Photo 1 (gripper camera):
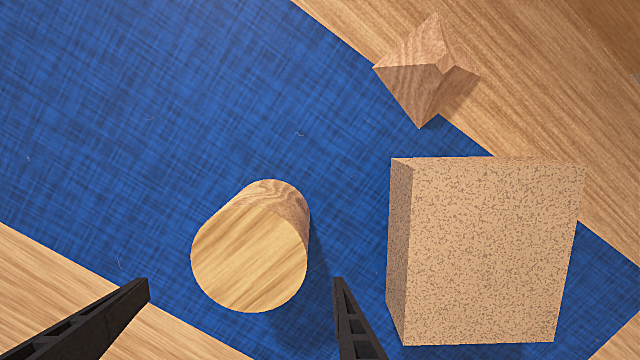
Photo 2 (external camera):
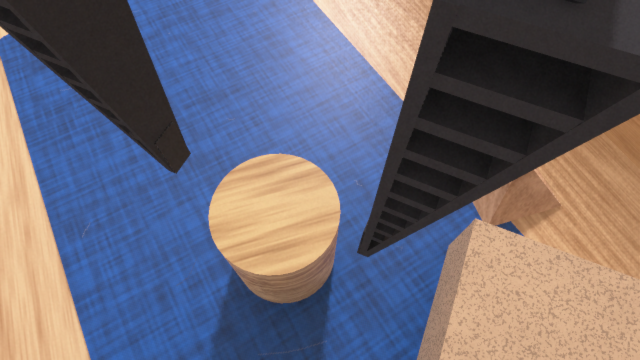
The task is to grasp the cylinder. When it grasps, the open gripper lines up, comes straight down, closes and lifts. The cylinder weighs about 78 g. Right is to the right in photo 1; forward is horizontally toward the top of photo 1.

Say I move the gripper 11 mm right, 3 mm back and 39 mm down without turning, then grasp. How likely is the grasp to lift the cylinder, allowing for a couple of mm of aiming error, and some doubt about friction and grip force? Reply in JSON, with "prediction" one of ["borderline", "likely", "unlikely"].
{"prediction": "borderline"}

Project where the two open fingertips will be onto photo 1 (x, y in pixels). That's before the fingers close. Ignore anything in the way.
(214, 248) and (347, 248)

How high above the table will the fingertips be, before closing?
36 mm
